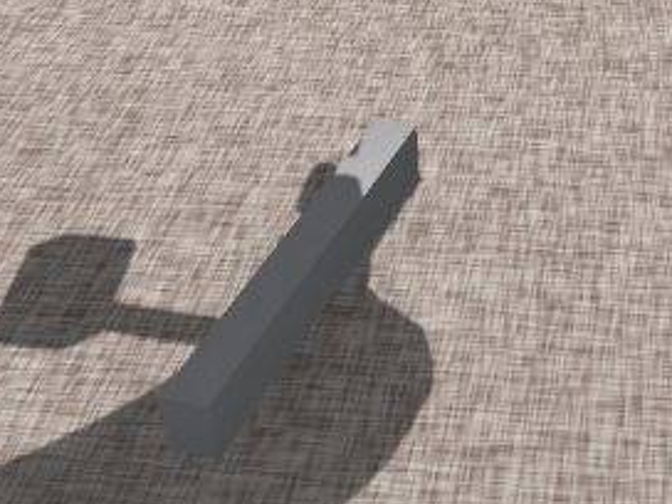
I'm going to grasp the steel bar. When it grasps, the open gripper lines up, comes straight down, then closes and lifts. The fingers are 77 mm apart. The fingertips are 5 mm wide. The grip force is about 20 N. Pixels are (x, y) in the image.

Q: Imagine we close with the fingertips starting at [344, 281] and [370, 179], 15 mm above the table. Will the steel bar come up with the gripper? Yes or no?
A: No
